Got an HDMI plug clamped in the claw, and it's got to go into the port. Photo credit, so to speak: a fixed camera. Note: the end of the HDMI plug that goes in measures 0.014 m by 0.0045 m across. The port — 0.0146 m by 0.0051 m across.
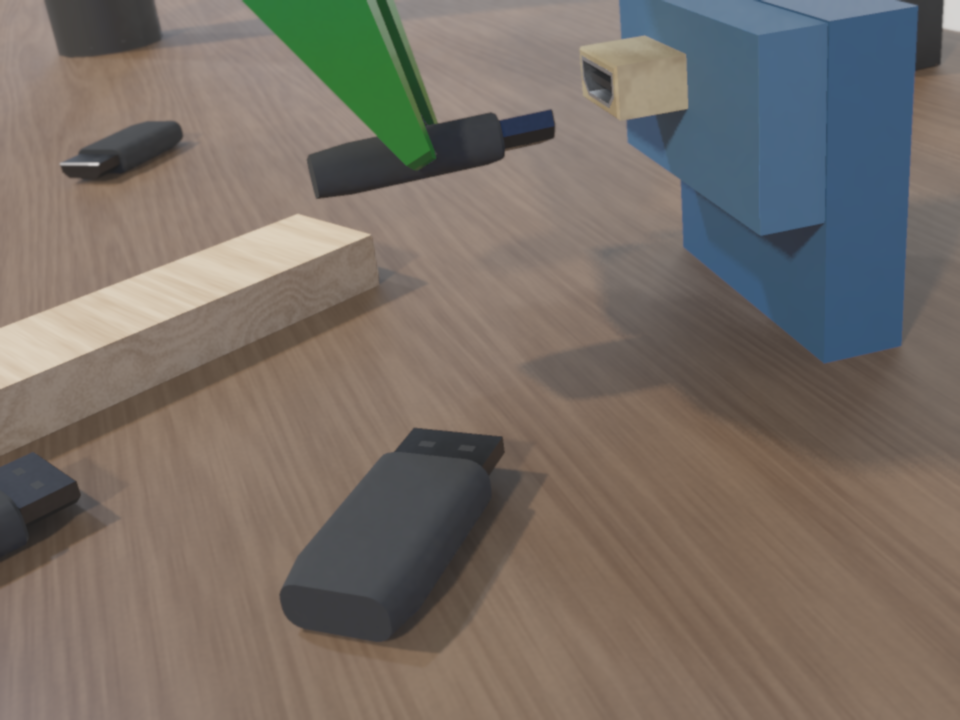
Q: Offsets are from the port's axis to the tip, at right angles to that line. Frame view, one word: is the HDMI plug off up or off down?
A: down
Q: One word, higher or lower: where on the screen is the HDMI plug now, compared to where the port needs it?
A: lower
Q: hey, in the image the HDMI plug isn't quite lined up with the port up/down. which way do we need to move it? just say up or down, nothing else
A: up
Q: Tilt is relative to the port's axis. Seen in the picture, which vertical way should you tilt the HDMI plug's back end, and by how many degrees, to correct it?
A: Up, 2°
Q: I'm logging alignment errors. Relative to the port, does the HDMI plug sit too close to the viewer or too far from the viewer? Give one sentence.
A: It sits too close to the viewer.
